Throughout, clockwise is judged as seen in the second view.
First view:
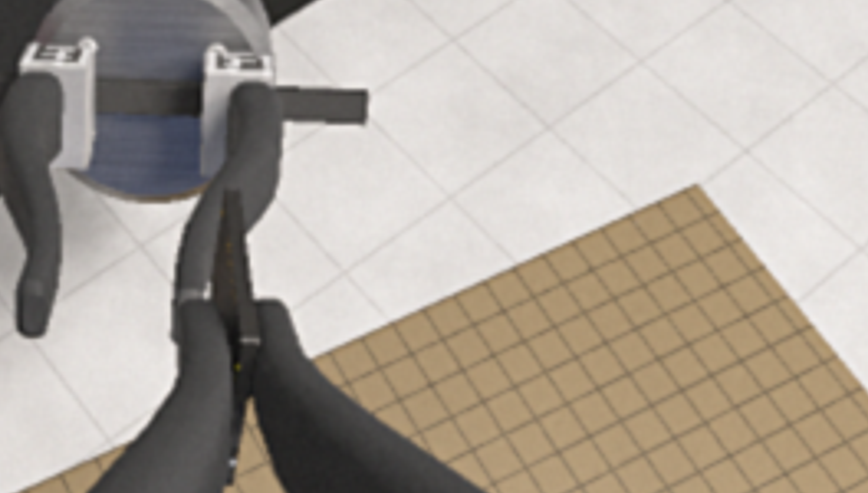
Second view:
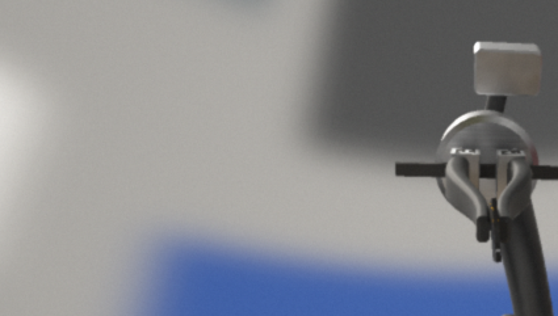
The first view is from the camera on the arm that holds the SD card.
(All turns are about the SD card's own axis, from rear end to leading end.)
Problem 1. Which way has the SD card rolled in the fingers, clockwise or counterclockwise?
counterclockwise
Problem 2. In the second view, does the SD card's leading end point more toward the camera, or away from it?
toward
